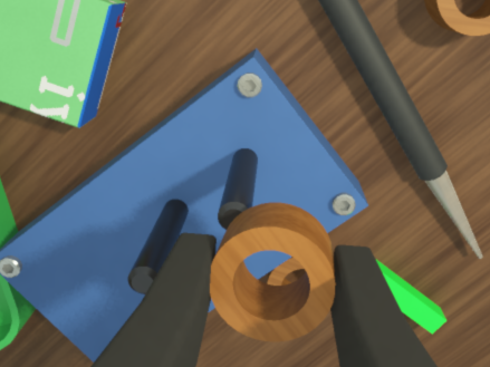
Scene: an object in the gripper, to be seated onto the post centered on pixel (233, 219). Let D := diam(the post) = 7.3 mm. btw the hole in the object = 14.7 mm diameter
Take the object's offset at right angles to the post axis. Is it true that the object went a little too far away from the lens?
Yes

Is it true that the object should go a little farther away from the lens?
No

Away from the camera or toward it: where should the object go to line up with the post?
Toward it

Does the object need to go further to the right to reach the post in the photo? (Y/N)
N

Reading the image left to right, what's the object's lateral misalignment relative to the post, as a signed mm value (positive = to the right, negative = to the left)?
+9.9 mm

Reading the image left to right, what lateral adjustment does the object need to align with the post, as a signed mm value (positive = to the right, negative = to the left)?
-9.9 mm

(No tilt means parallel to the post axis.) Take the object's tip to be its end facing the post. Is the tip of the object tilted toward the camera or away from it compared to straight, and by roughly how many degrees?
Away from the camera, 4°

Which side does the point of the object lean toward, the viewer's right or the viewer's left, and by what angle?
The viewer's right, 5°

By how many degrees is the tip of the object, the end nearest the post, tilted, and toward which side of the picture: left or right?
5° to the right

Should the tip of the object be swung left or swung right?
It should be swung left.
